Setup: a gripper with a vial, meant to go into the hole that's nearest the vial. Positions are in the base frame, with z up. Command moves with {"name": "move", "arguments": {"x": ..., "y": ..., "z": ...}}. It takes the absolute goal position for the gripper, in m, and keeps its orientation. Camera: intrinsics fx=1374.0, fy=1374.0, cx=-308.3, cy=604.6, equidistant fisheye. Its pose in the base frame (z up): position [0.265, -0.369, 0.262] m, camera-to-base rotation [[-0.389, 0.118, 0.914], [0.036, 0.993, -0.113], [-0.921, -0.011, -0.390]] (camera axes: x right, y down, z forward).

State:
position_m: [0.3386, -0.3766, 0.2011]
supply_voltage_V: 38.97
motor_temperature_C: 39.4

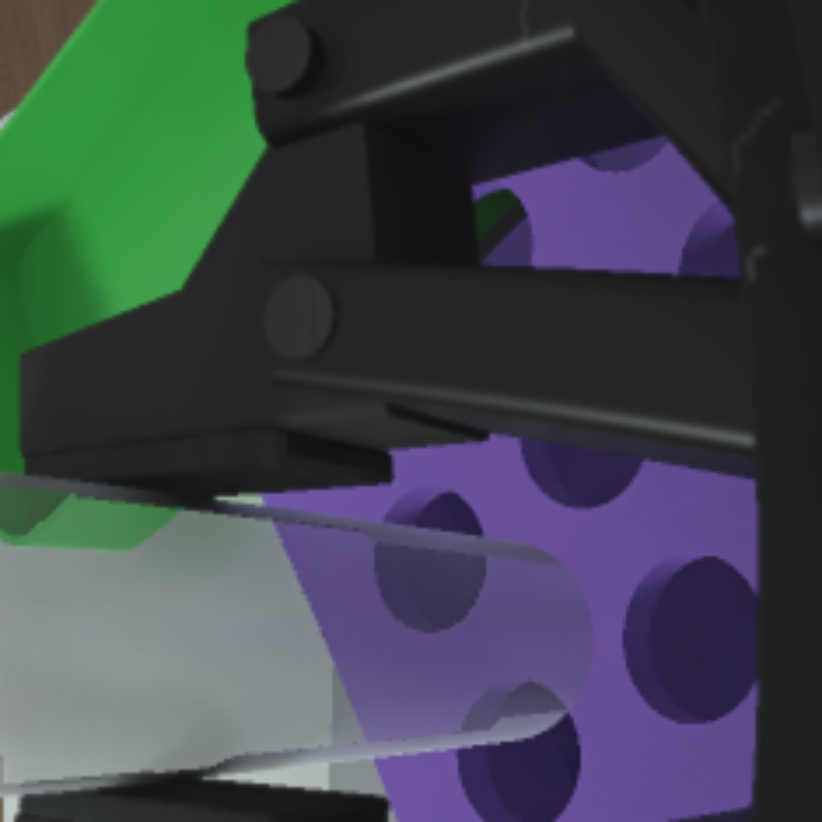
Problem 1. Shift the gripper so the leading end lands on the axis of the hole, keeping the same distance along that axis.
{"name": "move", "arguments": {"x": 0.3387, "y": -0.3766, "z": 0.2011}}
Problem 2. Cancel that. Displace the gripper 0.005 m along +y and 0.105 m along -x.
{"name": "move", "arguments": {"x": 0.2336, "y": -0.3716, "z": 0.2011}}
